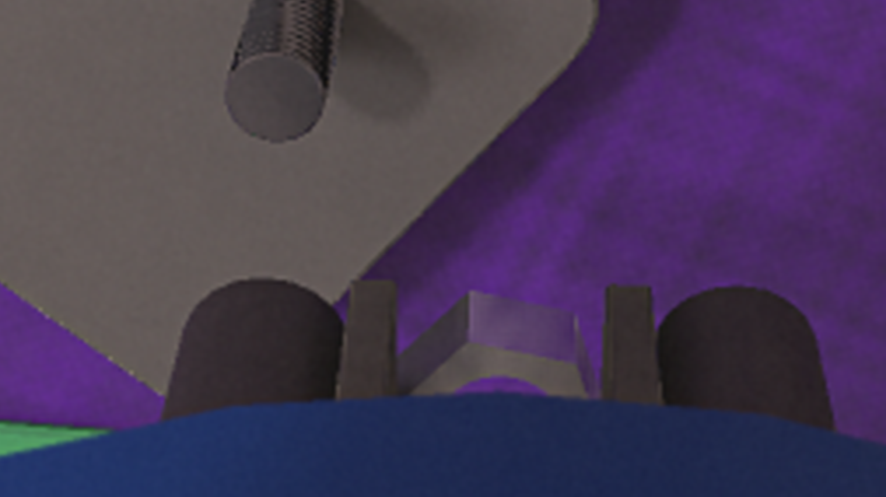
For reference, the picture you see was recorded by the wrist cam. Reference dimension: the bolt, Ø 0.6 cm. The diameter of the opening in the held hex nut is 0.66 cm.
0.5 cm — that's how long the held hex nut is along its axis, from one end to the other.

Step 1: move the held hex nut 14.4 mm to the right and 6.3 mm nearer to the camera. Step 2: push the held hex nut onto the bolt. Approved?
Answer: No. That move goes the wrong way. Shift the held hex nut 14.4 mm to the left and 6.3 mm nearer to the camera. Then slide it straight on.
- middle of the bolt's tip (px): (274, 98)
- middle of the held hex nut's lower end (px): (500, 374)
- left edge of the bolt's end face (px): (224, 91)
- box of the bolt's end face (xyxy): [224, 53, 324, 142]
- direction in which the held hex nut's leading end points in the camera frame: [0.00, -0.39, 0.92]

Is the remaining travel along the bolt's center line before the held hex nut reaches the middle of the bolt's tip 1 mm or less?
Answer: no
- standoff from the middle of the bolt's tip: 15.5 mm
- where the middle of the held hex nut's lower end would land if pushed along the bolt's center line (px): (506, 226)
